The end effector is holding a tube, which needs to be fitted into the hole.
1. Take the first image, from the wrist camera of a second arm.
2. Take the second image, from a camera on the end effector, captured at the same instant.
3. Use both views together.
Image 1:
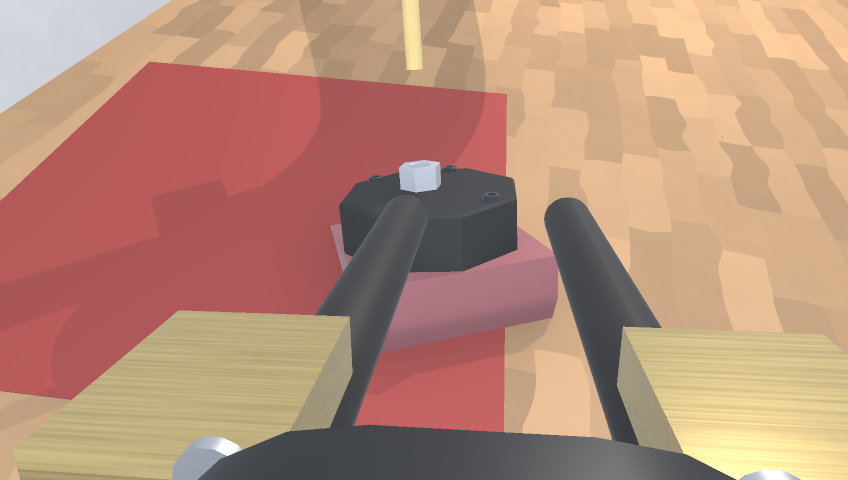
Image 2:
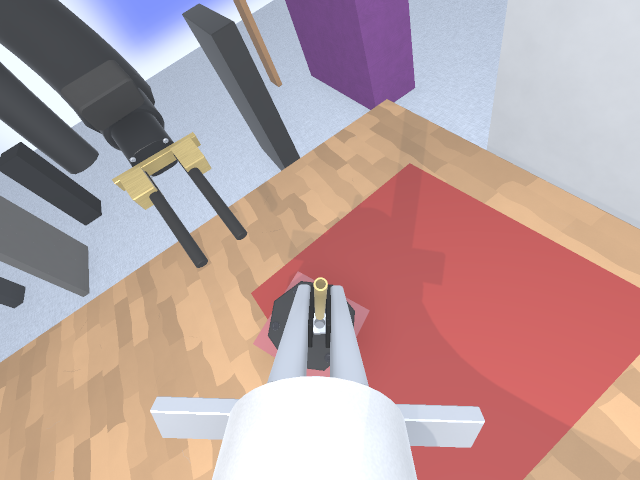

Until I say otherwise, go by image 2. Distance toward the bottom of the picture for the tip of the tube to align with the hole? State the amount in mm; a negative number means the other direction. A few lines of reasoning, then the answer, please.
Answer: Tip at (319, 315), hole at (319, 322)
Gap along the axis ≈ 39.5 mm
Pushed straight in, it lands at (319, 323)
Its miss has a component of 1.1 px toward the bottom of the picture
Scale that way ≈ 1.24 px/mm
Offset = 1.1 / 1.24 = 0.9 mm
So: -0.9
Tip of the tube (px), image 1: (414, 69)
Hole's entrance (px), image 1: (419, 165)
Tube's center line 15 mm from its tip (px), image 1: (412, 30)
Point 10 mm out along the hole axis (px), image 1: (418, 141)
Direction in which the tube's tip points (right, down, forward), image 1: [0.06, 0.93, 0.35]
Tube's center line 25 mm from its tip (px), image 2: (320, 308)
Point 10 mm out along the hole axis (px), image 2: (319, 320)
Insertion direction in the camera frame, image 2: [-0.01, 0.41, 0.91]
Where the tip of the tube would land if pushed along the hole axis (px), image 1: (421, 164)
